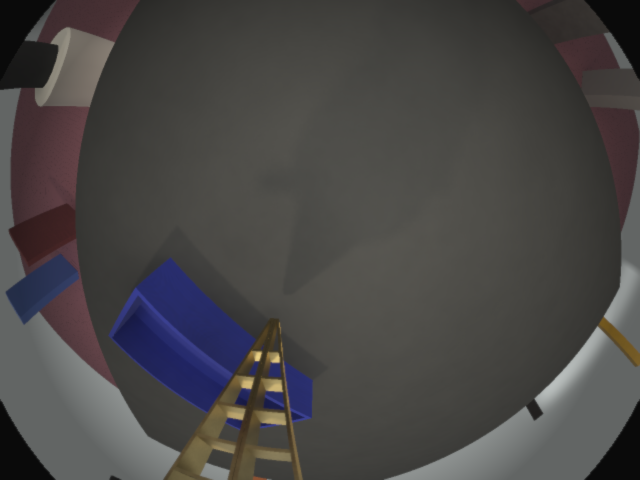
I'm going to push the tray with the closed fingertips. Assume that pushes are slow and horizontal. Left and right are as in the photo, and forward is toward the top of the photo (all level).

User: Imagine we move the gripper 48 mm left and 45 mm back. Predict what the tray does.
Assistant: It slides along with almost no turn.
